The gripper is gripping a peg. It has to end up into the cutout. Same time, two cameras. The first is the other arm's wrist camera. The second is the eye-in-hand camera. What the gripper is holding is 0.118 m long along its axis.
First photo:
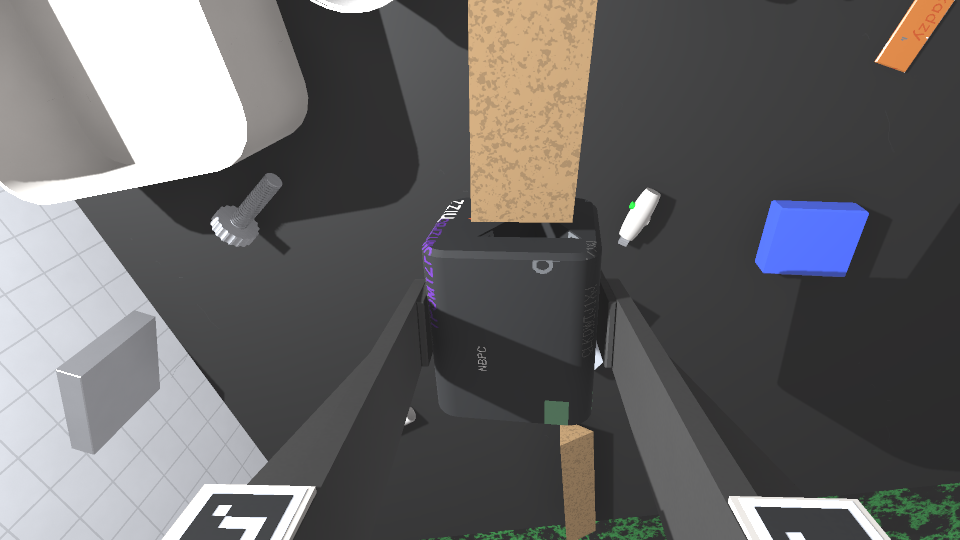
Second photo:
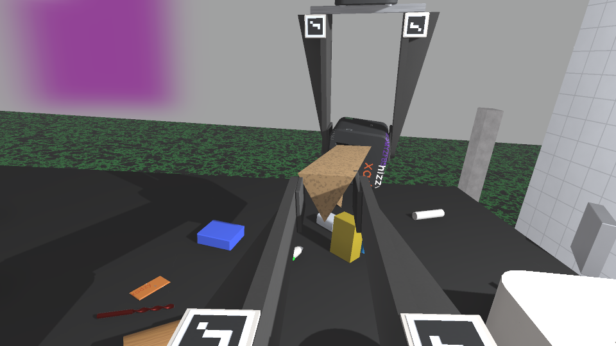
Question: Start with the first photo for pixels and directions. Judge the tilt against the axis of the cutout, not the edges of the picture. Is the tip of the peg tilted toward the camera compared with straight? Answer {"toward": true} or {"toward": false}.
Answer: {"toward": false}

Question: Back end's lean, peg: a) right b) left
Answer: a

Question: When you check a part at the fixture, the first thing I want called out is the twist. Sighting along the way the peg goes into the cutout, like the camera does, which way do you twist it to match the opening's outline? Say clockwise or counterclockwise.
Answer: clockwise

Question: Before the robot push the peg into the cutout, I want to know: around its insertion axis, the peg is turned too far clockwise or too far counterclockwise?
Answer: Too far counterclockwise

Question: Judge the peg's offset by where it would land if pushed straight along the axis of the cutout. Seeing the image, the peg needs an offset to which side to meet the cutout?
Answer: The right

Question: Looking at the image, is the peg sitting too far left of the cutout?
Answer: Yes
